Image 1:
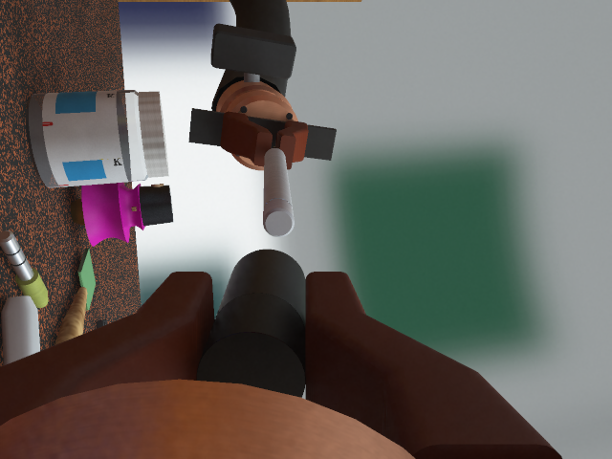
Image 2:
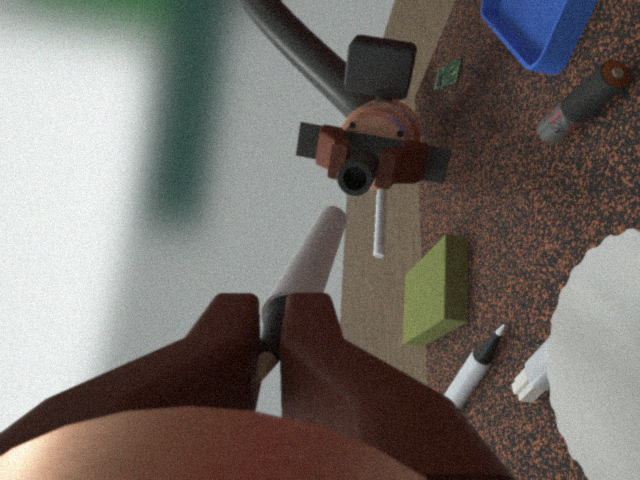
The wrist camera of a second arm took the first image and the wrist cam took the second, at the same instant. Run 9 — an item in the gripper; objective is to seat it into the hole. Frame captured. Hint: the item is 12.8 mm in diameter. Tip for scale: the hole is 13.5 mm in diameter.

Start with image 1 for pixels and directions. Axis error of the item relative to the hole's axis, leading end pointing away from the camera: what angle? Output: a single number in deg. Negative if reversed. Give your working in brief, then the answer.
Leading end at (278, 223)
50 mm back along its center line: (276, 187)
If it were straight, that would be at (283, 194)
The difference has a component of 5.6 px towards the camera
At about 1.96 px/mm, that's 5.6 / 1.96 = 2.9 mm
Its back end leans asin(2.9 / 50) = 3° that way, so its leading end points away from the camera
Answer: 3

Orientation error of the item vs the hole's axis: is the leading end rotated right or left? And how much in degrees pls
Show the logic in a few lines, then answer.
Leading end at (278, 223)
50 mm back along its center line: (276, 187)
If it were straight, that would be at (283, 194)
The difference has a component of 8.4 px left
At about 2.02 px/mm, that's 8.4 / 2.02 = 4.2 mm
Its back end leans asin(4.2 / 50) = 5° that way, so its leading end points right
Answer: 5° right

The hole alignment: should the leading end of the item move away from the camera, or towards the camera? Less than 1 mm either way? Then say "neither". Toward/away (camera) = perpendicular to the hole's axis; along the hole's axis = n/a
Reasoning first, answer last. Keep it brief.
Image 1: leading end at (278, 223), hole at (268, 283)
Image 2: leading end at (332, 219), hole at (354, 178)
Let g be the gap along the axis, d the offset away from image 1's camera, and s the offset to the right in image 1
s ≈ 0.0 mm
In image 1 it looks 24.5 mm out along the axis: 0.41 g - 0.91 d = 24.5
In image 2 it looks 20.1 mm out along the axis: 0.23 g + 0.79 d + 0.57 s = 20.1
Solving: g = 70.6 mm, d = 4.9 mm
Answer: Towards
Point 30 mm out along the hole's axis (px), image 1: (274, 246)
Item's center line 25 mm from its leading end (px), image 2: (326, 233)
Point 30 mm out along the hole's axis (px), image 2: (346, 190)
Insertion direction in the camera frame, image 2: [0.20, -0.30, 0.93]
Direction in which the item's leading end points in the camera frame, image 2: [0.12, -0.25, 0.96]
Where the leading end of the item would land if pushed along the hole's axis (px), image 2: (354, 186)
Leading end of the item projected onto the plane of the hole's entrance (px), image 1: (265, 299)

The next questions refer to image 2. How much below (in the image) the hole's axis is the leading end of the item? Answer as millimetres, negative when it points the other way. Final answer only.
4.7
